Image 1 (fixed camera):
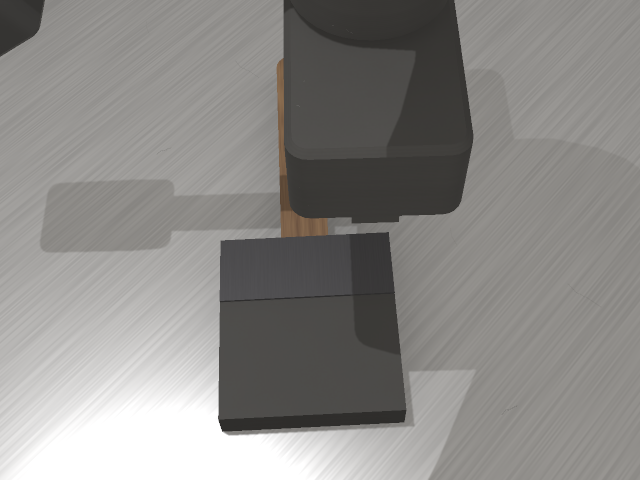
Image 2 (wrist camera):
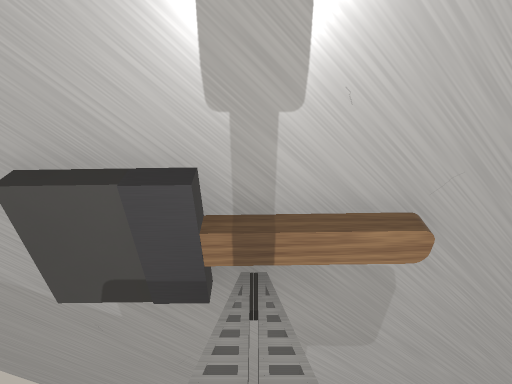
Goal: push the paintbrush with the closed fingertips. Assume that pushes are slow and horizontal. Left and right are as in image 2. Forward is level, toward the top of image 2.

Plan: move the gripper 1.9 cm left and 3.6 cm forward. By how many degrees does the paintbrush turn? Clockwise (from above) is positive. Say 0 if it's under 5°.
-20

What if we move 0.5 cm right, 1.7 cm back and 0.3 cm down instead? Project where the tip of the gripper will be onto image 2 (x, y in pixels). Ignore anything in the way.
[263, 297]
